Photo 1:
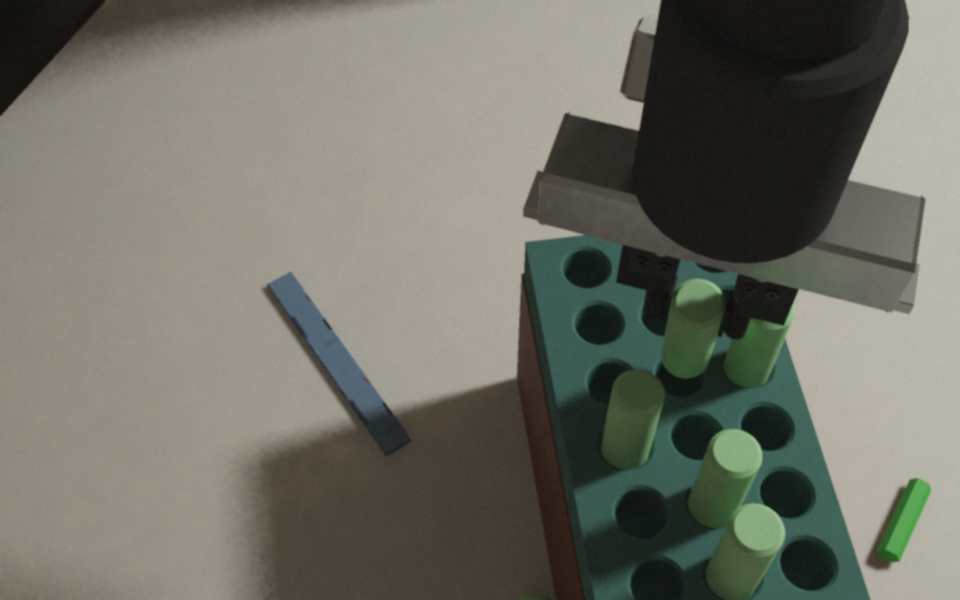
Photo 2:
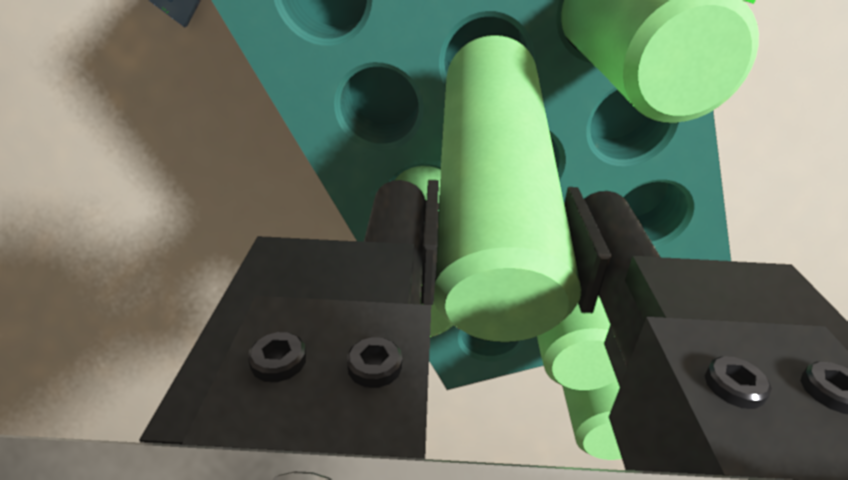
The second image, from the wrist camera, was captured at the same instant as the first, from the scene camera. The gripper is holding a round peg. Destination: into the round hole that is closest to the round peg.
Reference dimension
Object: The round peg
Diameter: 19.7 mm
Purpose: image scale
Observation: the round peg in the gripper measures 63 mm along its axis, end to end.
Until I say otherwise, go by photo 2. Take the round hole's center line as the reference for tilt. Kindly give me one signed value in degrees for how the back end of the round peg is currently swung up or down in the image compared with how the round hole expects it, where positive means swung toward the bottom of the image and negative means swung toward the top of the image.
+12°
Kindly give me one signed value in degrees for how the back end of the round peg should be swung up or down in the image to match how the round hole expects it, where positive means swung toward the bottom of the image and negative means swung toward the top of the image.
-12°
